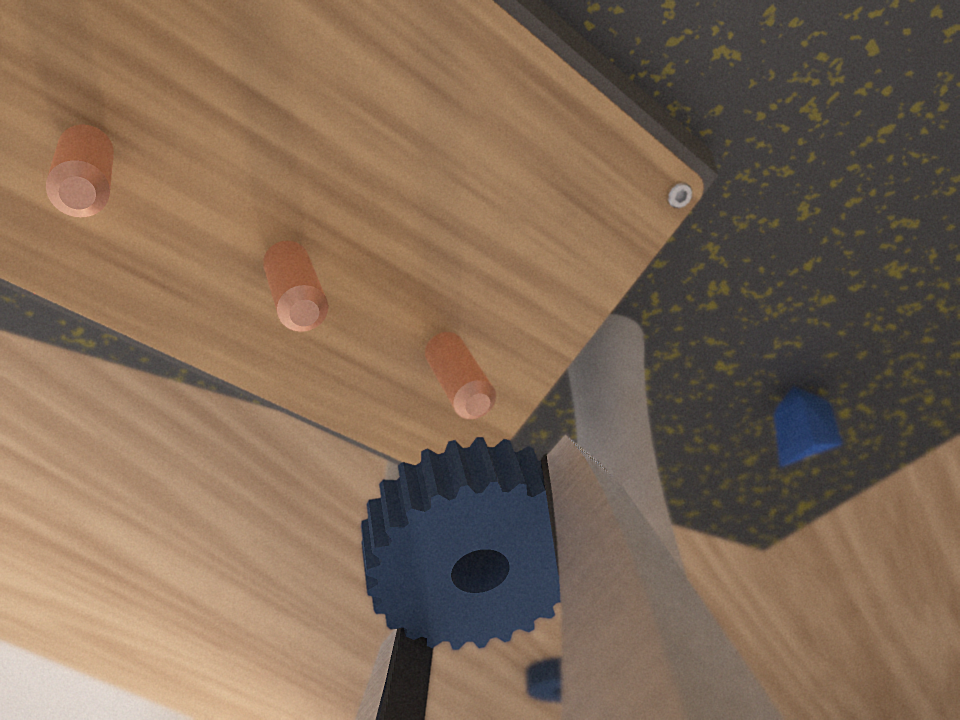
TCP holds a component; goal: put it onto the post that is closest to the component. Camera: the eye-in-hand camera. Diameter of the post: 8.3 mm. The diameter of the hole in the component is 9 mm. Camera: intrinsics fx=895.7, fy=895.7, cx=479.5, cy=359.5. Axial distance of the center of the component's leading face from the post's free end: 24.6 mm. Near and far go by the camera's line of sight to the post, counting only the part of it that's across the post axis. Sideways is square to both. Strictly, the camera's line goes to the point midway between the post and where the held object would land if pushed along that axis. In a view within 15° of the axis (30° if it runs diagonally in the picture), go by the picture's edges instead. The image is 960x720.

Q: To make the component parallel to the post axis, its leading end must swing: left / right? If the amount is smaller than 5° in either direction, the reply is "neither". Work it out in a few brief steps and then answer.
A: Leading end at (467, 523)
10 mm back along its center line: (479, 568)
If it were straight, that would be at (487, 564)
The difference has a component of 9.0 px left
At about 6.64 px/mm, that's 9.0 / 6.64 = 1.4 mm
Its back end leans asin(1.4 / 10) = 8° that way, so its leading end points right
Answer: Left
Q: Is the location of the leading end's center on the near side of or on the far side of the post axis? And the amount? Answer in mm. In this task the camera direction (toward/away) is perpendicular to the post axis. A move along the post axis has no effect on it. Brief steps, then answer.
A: Leading end at (467, 523), post at (477, 404)
Gap along the axis ≈ 24.6 mm
Pushed straight on, it lands at (427, 440)
Its miss has a component of 7.3 px to the far side
Scale that way ≈ 4.39 px/mm
Offset = 7.3 / 4.39 = 1.7 mm
Answer: Far side, 1.7 mm
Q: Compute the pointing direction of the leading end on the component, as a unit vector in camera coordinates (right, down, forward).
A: [-0.19, -0.52, 0.83]
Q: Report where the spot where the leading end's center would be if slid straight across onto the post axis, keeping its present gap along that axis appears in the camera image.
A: (525, 482)
